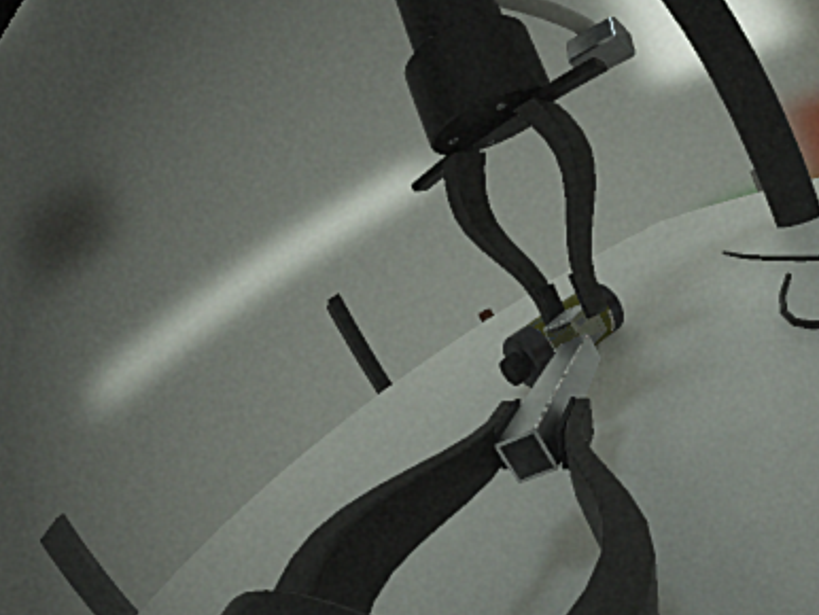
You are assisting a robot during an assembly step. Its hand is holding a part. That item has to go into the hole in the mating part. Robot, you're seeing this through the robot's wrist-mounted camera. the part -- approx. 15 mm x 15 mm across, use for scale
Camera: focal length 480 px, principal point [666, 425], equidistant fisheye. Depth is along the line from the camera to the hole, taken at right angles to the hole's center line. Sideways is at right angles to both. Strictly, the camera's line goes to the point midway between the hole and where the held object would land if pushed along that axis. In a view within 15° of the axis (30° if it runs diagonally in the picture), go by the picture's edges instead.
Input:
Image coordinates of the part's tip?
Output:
[580, 352]
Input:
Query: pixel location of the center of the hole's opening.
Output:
[564, 340]
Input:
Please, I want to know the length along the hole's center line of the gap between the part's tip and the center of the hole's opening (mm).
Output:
5.7
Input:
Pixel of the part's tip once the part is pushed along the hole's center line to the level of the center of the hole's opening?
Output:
[585, 347]
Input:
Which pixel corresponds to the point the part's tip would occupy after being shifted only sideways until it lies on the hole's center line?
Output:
[559, 345]
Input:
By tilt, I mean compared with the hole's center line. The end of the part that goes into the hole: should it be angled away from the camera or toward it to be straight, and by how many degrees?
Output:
Toward the camera, 15.7°
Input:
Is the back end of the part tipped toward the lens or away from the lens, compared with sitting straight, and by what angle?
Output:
Toward the lens, 15.7°
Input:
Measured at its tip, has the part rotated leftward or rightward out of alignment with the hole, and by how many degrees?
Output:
Leftward, 4.7°
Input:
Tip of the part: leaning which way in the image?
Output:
Left
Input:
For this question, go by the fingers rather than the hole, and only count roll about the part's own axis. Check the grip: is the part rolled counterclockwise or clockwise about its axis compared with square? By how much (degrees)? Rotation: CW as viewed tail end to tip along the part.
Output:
21.1 deg counterclockwise
